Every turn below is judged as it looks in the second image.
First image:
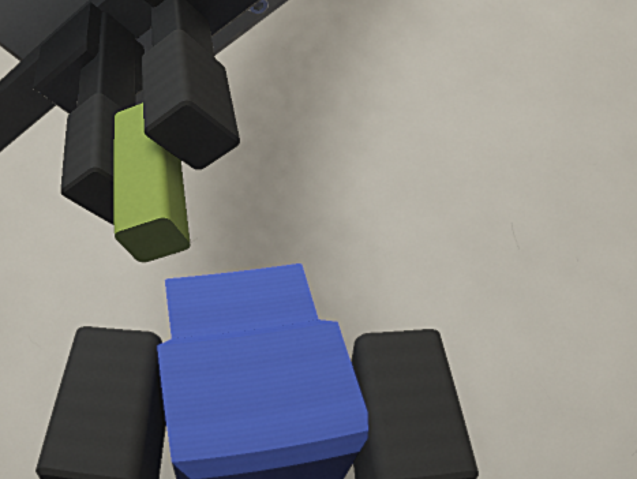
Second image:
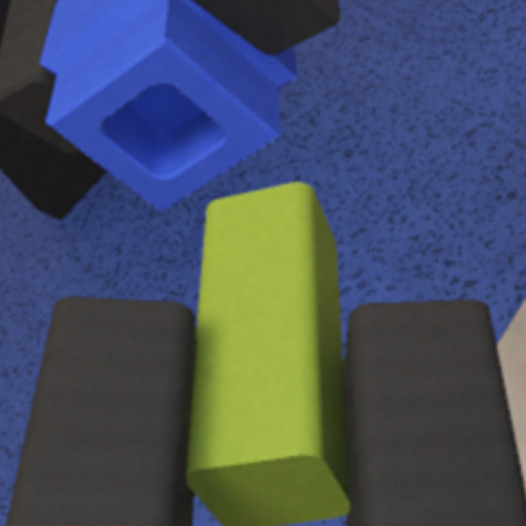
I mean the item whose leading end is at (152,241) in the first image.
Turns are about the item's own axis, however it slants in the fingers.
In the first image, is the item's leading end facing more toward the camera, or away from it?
toward
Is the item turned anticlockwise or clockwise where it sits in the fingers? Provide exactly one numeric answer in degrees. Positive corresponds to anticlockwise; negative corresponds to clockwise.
18
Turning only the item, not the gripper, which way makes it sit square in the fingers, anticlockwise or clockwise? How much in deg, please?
18 degrees clockwise
